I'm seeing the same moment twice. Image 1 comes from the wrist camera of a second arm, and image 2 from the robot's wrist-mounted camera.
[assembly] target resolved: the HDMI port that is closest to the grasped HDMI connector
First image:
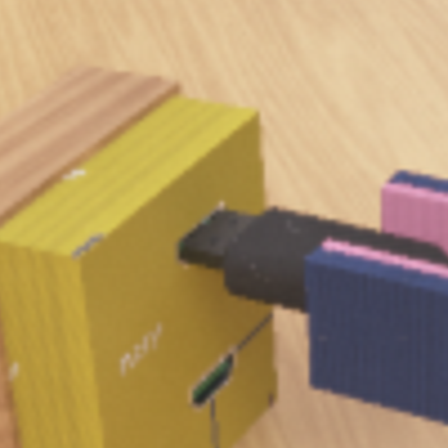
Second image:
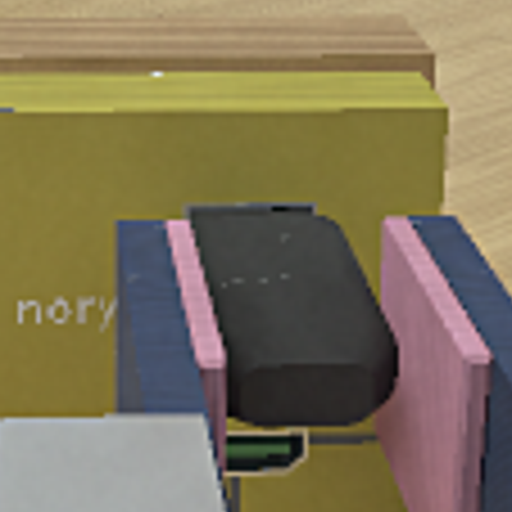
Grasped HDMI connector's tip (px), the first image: [202, 238]
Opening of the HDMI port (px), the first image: [201, 237]
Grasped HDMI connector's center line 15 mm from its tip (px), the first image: [282, 257]
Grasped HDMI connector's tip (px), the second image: [250, 228]
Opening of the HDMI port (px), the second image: [249, 227]
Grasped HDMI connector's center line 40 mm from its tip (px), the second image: [300, 374]
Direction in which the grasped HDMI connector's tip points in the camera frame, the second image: [-0.07, -0.34, 0.94]
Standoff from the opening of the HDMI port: 0.2 mm
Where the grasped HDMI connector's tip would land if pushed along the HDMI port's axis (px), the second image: [249, 227]
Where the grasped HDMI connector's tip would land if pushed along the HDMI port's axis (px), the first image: [201, 238]

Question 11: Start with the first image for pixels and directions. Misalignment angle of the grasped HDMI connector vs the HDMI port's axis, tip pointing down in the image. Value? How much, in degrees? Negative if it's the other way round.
-0.6

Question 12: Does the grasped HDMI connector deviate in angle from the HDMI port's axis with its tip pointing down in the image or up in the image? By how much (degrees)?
Up, 0.6°
